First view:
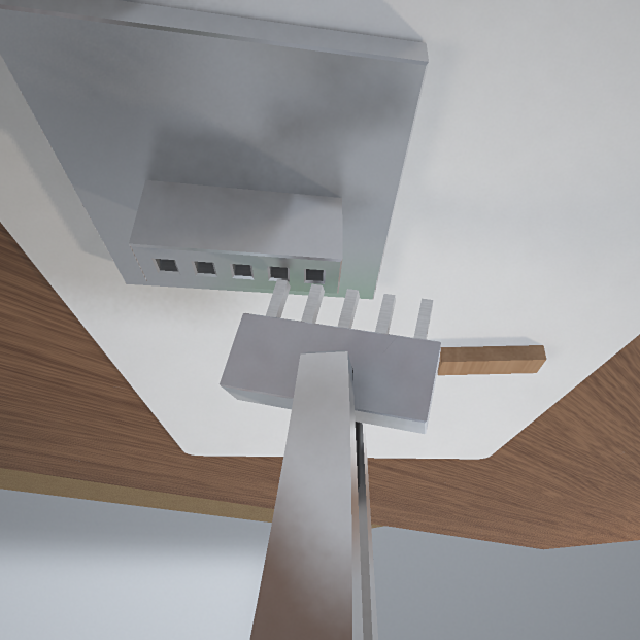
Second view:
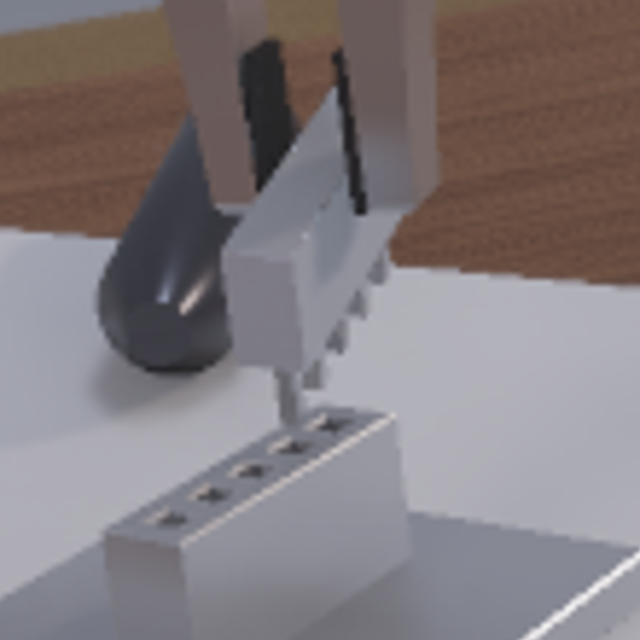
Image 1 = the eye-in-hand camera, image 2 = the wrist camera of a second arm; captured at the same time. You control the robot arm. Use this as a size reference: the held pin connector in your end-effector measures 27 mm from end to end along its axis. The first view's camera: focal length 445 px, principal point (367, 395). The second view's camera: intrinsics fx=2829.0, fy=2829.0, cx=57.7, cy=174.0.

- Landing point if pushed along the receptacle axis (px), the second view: (343, 397)
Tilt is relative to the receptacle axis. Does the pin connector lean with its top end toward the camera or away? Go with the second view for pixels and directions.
toward
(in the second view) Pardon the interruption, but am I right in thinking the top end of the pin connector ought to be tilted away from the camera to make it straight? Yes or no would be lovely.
Yes
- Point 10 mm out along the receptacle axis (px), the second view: (243, 389)
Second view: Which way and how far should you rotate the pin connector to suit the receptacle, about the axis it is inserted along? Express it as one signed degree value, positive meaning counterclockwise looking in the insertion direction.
-13°
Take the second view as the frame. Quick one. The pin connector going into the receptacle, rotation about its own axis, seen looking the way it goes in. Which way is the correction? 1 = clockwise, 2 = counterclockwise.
1
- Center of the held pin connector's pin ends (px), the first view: (353, 292)
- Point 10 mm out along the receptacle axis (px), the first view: (237, 308)
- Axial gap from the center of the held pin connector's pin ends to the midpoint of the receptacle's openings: 6.6 mm
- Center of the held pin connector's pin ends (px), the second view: (338, 347)
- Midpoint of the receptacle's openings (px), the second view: (253, 469)
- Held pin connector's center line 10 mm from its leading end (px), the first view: (342, 333)
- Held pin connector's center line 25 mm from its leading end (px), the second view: (317, 177)
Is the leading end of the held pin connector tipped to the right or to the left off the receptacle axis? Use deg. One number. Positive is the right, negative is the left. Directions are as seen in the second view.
0
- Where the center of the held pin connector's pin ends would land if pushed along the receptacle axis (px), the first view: (353, 268)
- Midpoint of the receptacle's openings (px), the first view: (242, 271)
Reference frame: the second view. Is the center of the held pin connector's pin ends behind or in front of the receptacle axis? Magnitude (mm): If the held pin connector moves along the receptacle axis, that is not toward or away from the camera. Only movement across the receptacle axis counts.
Behind, 21.6 mm
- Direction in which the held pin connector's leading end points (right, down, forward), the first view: [0.21, -0.93, 0.29]
